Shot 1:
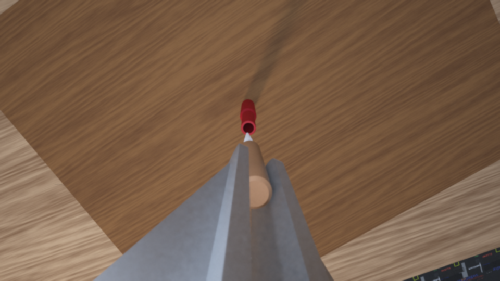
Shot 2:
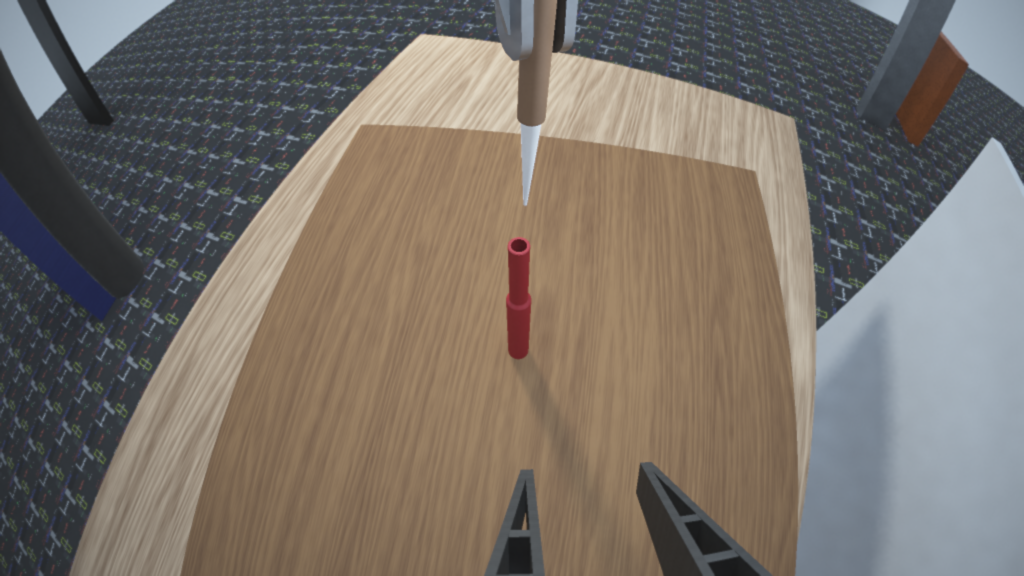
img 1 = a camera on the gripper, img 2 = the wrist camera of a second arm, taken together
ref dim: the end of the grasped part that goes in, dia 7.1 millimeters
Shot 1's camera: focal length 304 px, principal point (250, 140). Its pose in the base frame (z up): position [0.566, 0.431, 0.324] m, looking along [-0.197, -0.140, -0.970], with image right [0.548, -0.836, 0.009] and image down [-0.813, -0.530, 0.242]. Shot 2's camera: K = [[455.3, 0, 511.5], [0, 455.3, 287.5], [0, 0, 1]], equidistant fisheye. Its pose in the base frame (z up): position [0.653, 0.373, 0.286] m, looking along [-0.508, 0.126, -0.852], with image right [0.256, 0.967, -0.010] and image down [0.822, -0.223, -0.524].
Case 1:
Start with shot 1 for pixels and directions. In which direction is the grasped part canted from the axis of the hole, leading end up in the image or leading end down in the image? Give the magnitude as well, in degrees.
Down, 3 deg
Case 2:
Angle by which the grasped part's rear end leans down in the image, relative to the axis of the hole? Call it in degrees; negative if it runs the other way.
-3
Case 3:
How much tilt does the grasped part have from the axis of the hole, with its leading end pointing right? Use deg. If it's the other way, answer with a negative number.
-1
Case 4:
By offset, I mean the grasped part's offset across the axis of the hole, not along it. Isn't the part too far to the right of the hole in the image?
No
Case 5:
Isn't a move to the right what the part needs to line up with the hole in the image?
Yes
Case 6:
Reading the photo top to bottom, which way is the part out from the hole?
Toward the top
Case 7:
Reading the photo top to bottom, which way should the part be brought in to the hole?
Toward the bottom
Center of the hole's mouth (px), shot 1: (248, 128)
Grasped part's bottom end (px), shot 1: (247, 133)
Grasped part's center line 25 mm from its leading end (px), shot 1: (248, 141)
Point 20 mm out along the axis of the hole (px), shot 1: (248, 134)
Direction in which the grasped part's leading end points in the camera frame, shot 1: [-0.03, -0.18, 0.98]
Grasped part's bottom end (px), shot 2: (525, 204)
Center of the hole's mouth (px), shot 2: (518, 245)
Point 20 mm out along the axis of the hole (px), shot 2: (519, 217)
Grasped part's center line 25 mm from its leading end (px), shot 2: (528, 161)
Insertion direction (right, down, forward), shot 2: [0.01, 0.52, 0.85]
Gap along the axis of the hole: 0.0295 m
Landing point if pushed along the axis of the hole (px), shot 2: (524, 247)
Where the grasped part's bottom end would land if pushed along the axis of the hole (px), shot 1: (247, 124)
